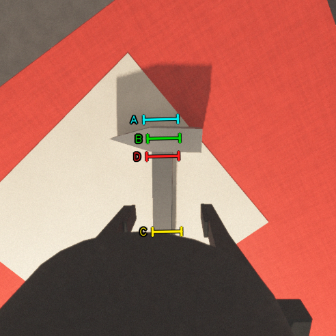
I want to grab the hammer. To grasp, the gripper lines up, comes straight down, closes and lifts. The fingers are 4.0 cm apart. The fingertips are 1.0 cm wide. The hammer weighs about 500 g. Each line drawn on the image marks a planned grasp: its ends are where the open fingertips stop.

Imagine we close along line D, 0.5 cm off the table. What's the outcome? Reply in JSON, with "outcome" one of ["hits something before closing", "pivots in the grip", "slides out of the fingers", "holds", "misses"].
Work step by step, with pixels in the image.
Open fingertips: [146, 156] and [178, 155]
Way in: clear.
The fingers overlap it by 1.5 cm from their tips.
Width at the pads: 2.3 cm
Once gripped, the pads press on it head-on.
Weight: about 500 g
Center of mass: [165, 151], 0.9 cm horizontally from the middle of where it's gripped
The pads can hold that.
Answer: {"outcome": "holds"}
